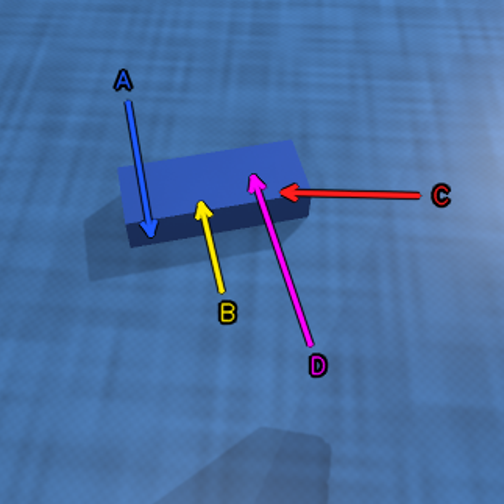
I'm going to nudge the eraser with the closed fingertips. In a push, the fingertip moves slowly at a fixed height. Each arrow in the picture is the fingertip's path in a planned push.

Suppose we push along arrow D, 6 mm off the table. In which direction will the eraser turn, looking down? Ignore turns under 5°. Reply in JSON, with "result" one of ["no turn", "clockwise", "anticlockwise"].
{"result": "anticlockwise"}
